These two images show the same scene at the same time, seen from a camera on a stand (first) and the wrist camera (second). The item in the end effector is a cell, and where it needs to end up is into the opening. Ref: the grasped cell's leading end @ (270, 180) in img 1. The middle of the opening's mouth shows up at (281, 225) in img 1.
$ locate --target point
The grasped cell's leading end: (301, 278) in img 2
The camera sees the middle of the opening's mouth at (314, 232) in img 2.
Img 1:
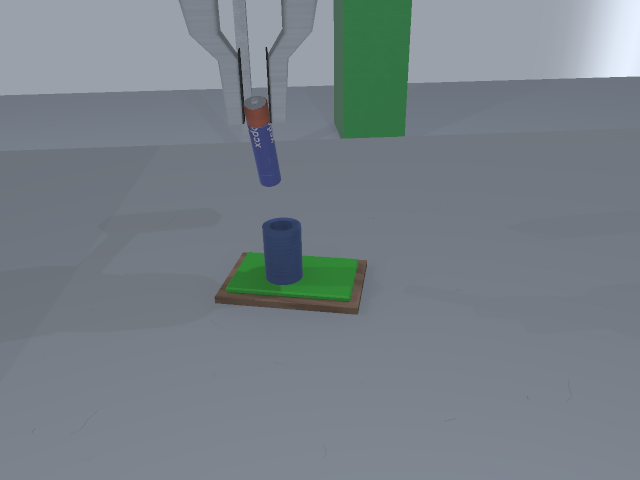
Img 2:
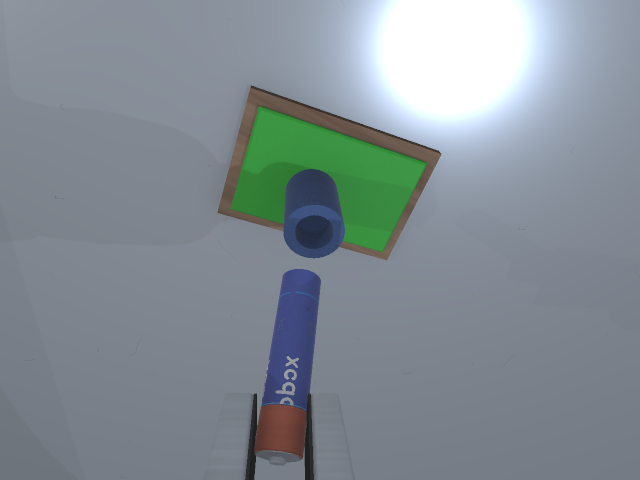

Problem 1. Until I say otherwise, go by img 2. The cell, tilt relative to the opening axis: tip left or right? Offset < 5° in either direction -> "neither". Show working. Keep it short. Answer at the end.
Tip at (301, 278)
30 mm back along its center line: (286, 389)
If it were straight, that would be at (303, 363)
The difference has a component of 19.4 px left
At about 4.57 px/mm, that's 19.4 / 4.57 = 4.2 mm
Its back end leans asin(4.2 / 30) = 8° that way, so its tip points right
=> Right
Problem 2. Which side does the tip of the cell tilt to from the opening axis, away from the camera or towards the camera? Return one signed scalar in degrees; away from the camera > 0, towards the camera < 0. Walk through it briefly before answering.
If it were straight, the cell would be seen about 36° from end-on
It's seen about 58° from end-on
Its back end leans 58 - 36 = 22° away from the camera, so its tip points towards the camera
=> -22
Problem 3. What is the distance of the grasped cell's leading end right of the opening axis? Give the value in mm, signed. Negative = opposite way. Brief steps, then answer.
Tip at (301, 278), opening at (314, 232)
Gap along the axis ≈ 24.5 mm
Pushed straight in, it lands at (300, 233)
Its miss has a component of 13.3 px left
Scale that way ≈ 3.14 px/mm
Offset = 13.3 / 3.14 = 4.2 mm
=> -4.2
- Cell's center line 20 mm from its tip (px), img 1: (264, 147)
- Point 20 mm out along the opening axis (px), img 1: (279, 188)
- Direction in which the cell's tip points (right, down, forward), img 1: [0.08, 0.66, 0.74]
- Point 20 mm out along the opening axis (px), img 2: (316, 268)
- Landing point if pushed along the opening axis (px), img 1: (273, 226)
